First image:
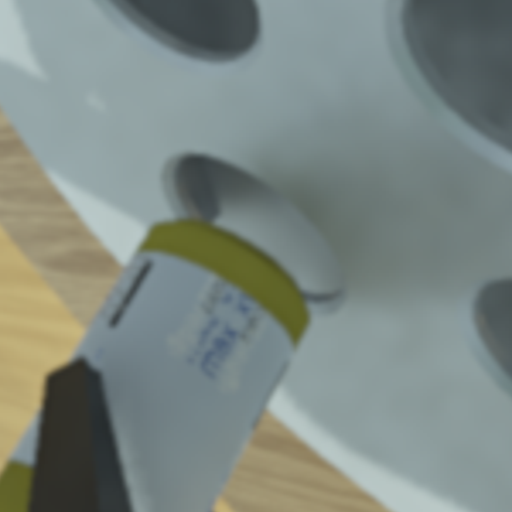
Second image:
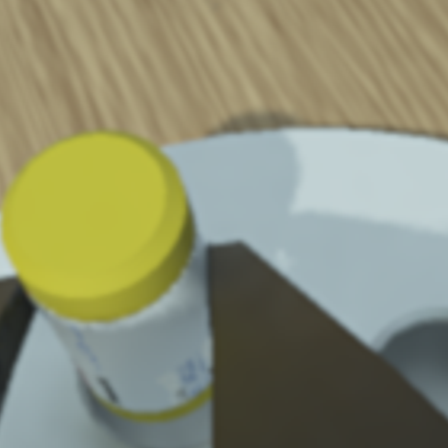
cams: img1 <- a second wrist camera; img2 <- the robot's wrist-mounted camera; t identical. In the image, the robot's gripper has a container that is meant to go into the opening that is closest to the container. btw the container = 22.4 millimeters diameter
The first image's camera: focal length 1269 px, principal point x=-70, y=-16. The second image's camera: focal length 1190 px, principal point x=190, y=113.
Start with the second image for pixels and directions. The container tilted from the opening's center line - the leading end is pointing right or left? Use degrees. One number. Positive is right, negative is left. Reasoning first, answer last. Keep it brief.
Leading end at x=160, y=353
30 mm back along its center line: x=115, y=260
If it were straight, that would be at x=150, y=240
The difference has a component of 36.1 px left
At about 7.94 px/mm, that's 36.1 / 7.94 = 4.5 mm
Its back end leans asin(4.5 / 30) = 9° that way, so its leading end points right
=> 9
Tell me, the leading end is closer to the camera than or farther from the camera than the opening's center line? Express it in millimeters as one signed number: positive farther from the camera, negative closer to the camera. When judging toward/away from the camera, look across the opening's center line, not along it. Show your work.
The second image: leading end at x=160, y=353, opening at x=168, y=365
The first image: leading end at x=234, y=264, opening at x=249, y=235
Let g be the gap along the axis, d the offset away from the second image's camera, and s the offset to the right in the second image
s ≈ -1.0 mm
In the second image it looks 1.8 mm out along the axis: 0.46 g + 0.89 d + 0.01 s = 1.8
In the first image it looks 4.1 mm out along the axis: 0.9 g + 0.32 d - 0.3 s = 4.1
Solving: g = 4.3 mm, d = -0.2 mm
=> -0.2
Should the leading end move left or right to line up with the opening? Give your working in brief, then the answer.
Leading end at x=160, y=353, opening at x=168, y=365
Gap along the axis ≈ 4.2 mm
Pushed straight in, it lands at x=161, y=366
Its miss has a component of 6.9 px left
Scale that way ≈ 6.72 px/mm
Offset = 6.9 / 6.72 = 1.0 mm
=> Right
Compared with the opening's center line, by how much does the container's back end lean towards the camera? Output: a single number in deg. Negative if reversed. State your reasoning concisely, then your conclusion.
Leading end at x=160, y=353
30 mm back along its center line: x=115, y=260
If it were straight, that would be at x=150, y=240
The difference has a component of 14.7 px closer to the camera
At about 6.7 px/mm, that's 14.7 / 6.7 = 2.2 mm
Its back end leans asin(2.2 / 30) = 4° that way, so its leading end points farther from the camera
=> 4
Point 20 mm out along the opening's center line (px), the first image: x=153, y=348
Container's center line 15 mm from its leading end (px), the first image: x=177, y=364
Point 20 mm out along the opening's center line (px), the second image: x=163, y=296
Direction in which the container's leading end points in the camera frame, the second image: [0.17, 0.55, 0.82]
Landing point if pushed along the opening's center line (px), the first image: x=253, y=241
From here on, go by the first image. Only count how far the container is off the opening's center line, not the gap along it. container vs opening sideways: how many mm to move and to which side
0.8 mm, left
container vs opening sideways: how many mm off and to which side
0.8 mm, right
